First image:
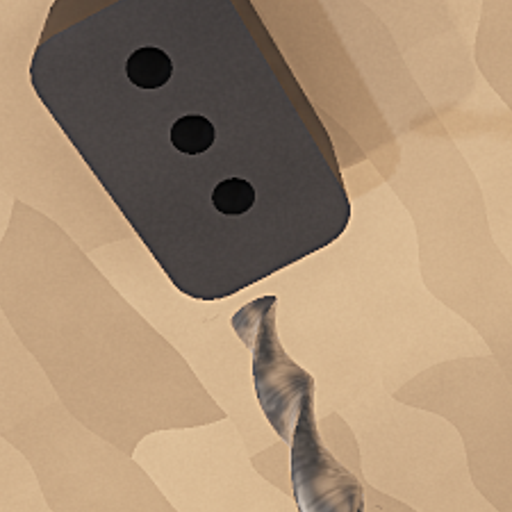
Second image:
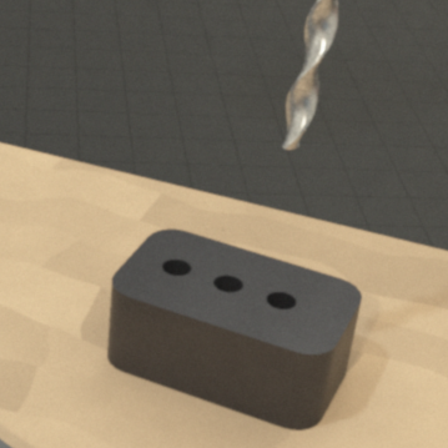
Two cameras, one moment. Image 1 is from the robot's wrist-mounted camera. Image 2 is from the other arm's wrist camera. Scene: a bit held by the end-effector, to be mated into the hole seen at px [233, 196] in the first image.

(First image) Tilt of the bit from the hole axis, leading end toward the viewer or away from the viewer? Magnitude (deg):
1 degree away
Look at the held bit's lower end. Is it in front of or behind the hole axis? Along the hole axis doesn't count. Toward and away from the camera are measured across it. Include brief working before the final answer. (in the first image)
The first image: leading end at (254, 310), hole at (233, 196)
The second image: leading end at (290, 145), hole at (281, 300)
Let g be the gap along the axis, d the offset away from the first image's camera, and s the offset to the right in the first image
s ≈ 1.5 mm
In the first image it looks 15.9 mm out along the axis: 0.51 g + 0.86 d - 0.01 s = 15.9
In the second image it looks 36.7 mm out along the axis: 0.82 g - 0.35 d + 0.44 s = 36.7
Solving: g = 41.4 mm, d = -6.0 mm
=> in front
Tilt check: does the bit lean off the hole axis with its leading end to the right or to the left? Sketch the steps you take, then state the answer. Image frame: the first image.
Leading end at (254, 310)
30 mm back along its center line: (315, 461)
If it were straight, that would be at (271, 475)
The difference has a component of 45.5 px to the right
At about 8.93 px/mm, that's 45.5 / 8.93 = 5.1 mm
Its rear end leans asin(5.1 / 30) = 10° that way, so its leading end points to the left
=> left
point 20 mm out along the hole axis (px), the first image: (239, 260)
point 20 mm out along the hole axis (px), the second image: (292, 234)
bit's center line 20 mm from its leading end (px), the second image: (311, 65)
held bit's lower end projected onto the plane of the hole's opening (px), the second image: (268, 287)
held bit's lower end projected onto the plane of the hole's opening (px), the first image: (239, 167)
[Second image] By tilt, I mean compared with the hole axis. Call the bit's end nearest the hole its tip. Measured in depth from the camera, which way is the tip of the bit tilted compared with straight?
Toward the camera
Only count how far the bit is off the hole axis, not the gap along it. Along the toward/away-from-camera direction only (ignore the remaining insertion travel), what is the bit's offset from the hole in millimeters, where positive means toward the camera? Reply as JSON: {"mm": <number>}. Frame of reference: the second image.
{"mm": -4.8}
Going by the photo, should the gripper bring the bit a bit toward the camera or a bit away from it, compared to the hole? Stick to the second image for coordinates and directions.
A bit toward the camera, 4.8 mm.
